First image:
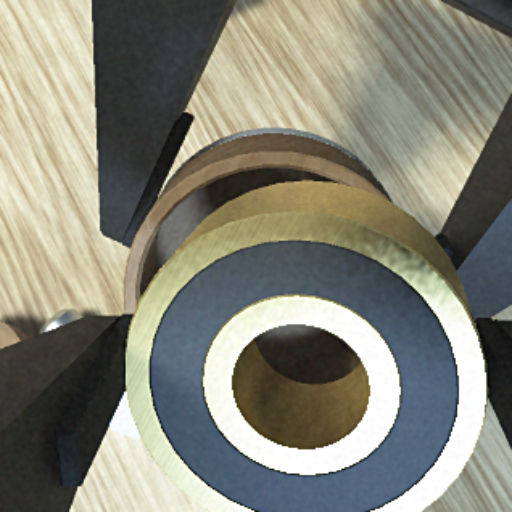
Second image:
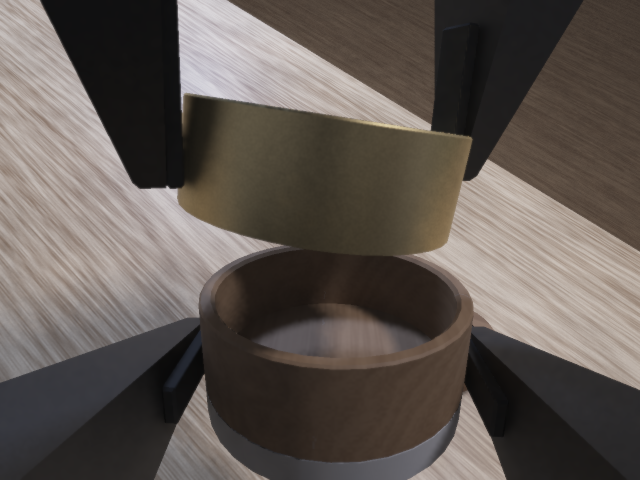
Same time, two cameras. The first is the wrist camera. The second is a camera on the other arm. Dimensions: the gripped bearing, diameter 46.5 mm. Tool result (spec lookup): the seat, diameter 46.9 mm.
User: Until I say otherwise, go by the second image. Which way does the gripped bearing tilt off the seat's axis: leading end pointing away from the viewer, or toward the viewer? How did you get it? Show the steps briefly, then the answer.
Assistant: Leading end at [315, 209]
10 mm back along its center line: [323, 153]
If it were straight, that would be at [315, 152]
The difference has a component of 0.4 px away from the viewer
At about 0.83 px/mm, that's 0.4 / 0.83 = 0.5 mm
Its tail end leans asin(0.5 / 10) = 3° that way, so its leading end points toward the viewer
So: Toward
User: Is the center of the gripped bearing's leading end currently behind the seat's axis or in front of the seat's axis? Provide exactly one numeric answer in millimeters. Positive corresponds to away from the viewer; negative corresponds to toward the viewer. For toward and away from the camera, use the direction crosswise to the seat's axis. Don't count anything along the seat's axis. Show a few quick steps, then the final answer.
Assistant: The second image: leading end at [315, 209], seat at [334, 285]
The first image: leading end at [311, 331], seat at [274, 299]
Let g be the gap along the axis, d the offset away from the second image's camera, and s the offset to the right in the second image
s ≈ -3.9 mm
In the second image it looks 13.3 mm out along the axis: 0.9 g + 0.43 d + 0.01 s = 13.3
In the first image it looks 4.9 mm out along the axis: 0.41 g + 0.82 d - 0.4 s = 4.9
Solving: g = 16.9 mm, d = -4.4 mm
So: -4.4
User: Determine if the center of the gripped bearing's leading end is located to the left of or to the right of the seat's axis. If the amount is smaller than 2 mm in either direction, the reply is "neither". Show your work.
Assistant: Leading end at [315, 209], seat at [334, 285]
Gap along the axis ≈ 16.9 mm
Pushed straight in, it lands at [314, 295]
Its miss has a component of 20.2 px to the left
Scale that way ≈ 5.13 px/mm
Offset = 20.2 / 5.13 = 3.9 mm
So: Left
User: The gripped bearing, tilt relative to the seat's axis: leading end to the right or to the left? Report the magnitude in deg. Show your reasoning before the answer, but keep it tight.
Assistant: Leading end at [315, 209]
10 mm back along its center line: [323, 153]
If it were straight, that would be at [315, 152]
The difference has a component of 8.1 px to the right
At about 5.86 px/mm, that's 8.1 / 5.86 = 1.4 mm
Its tail end leans asin(1.4 / 10) = 8° that way, so its leading end points to the left
So: Left, 8 degrees
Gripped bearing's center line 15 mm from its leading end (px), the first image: [301, 382]
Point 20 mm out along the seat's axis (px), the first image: [275, 355]
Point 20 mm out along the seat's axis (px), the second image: [337, 187]
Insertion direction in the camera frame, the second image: [-0.01, 0.95, 0.32]
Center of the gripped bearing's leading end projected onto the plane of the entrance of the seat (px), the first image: [305, 286]
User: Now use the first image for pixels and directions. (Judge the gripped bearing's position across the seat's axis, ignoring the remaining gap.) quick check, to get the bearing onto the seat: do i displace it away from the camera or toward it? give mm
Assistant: away from the camera, 1.8 mm
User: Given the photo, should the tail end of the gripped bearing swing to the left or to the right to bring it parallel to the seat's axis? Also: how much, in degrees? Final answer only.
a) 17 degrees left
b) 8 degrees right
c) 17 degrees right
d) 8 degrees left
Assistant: b
